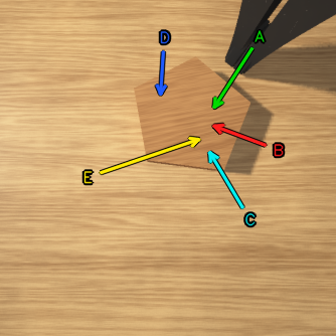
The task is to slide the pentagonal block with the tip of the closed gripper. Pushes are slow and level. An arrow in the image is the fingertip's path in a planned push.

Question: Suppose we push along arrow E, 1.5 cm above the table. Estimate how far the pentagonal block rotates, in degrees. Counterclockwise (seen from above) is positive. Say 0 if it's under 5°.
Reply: 39
